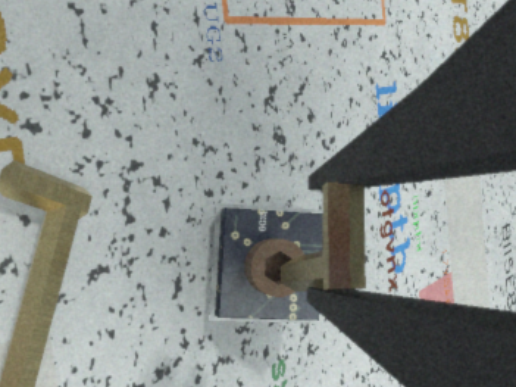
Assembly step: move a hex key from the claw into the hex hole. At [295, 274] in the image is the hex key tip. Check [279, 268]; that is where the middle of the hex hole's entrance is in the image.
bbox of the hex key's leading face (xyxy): [282, 260, 307, 288]
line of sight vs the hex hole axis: 12.0°
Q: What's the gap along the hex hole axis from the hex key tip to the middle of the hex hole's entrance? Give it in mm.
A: Unclear when looking along the axis: about 9 to 30 mm. A side view would help.
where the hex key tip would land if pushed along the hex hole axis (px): [277, 271]
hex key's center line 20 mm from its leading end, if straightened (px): [317, 278]
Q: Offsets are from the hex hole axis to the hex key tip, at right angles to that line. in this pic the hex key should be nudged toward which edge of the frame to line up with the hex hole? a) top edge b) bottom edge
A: a
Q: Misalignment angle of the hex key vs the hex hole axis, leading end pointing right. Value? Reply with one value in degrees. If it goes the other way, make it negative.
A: 1.0
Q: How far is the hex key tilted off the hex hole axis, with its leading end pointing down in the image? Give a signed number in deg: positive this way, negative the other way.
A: 4.4
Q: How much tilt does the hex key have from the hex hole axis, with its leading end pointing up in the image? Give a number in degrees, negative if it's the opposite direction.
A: -4.4
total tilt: 4.5°
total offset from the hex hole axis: 1.0 mm
